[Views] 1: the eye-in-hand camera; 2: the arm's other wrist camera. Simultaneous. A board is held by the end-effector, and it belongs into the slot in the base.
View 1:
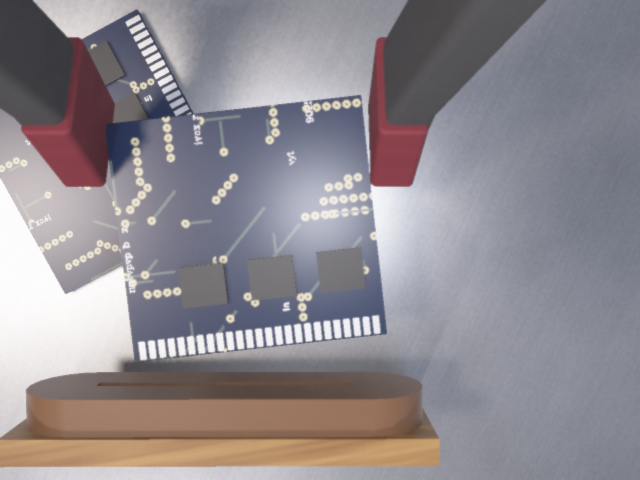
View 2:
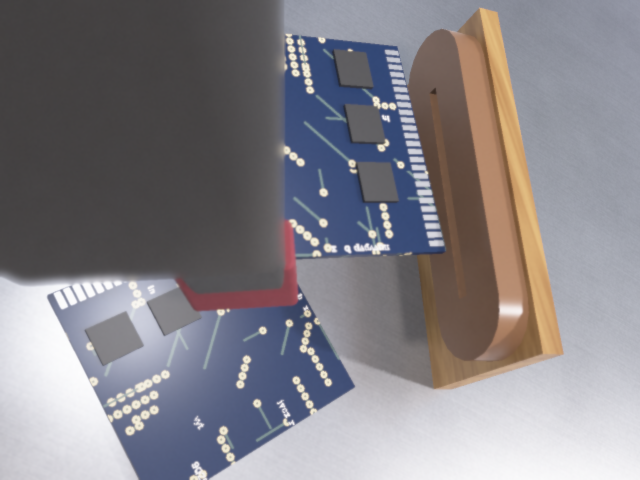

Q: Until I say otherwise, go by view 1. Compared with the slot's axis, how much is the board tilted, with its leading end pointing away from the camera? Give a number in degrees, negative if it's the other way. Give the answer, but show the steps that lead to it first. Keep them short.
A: If it were straight, the board would be seen about 78° from end-on
It's seen about 80° from end-on
Its back end leans 80 - 78 = 2° farther from the camera, so its leading end points closer to the camera
So: -2

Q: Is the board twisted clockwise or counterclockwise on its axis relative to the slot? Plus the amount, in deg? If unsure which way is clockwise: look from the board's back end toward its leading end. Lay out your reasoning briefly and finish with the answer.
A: Across its leading end, its midline runs from (138, 361) to (383, 333)
Matched to the slot, that would run from (138, 361) to (383, 333)
So it's rolled about 0°
So: 0°

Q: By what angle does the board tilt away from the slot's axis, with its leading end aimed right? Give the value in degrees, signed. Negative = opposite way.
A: 6

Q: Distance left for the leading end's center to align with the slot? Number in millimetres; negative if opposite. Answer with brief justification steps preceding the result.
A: Leading end at (261, 347), slot at (224, 383)
Gap along the axis ≈ 8.4 mm
Pushed straight in, it lands at (261, 388)
Its miss has a component of 36.8 px right
Scale that way ≈ 4.83 px/mm
Offset = 36.8 / 4.83 = 7.6 mm
So: 7.6

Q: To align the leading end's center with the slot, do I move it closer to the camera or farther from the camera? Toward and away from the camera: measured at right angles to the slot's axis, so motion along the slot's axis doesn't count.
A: Farther

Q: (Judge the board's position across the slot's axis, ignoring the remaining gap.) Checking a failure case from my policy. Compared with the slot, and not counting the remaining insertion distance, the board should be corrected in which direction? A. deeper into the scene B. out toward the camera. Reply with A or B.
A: A

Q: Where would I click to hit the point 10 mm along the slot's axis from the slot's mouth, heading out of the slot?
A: (224, 336)

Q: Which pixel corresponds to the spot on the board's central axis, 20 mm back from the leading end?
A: (249, 250)

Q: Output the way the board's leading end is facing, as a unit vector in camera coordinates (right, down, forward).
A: [0.11, 0.99, 0.05]

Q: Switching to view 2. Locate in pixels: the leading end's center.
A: (419, 145)

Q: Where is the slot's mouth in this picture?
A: (446, 187)

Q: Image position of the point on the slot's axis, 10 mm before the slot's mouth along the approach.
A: (409, 182)

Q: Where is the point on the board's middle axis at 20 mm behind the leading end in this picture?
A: (341, 142)

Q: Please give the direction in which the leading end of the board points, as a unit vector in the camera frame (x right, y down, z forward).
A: [0.90, -0.03, 0.43]

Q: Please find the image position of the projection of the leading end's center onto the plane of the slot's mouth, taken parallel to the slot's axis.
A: (450, 150)

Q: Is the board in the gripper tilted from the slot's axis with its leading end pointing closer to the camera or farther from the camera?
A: Farther

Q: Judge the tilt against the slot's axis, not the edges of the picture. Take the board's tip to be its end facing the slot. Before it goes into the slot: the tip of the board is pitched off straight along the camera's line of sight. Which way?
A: Away from the lens
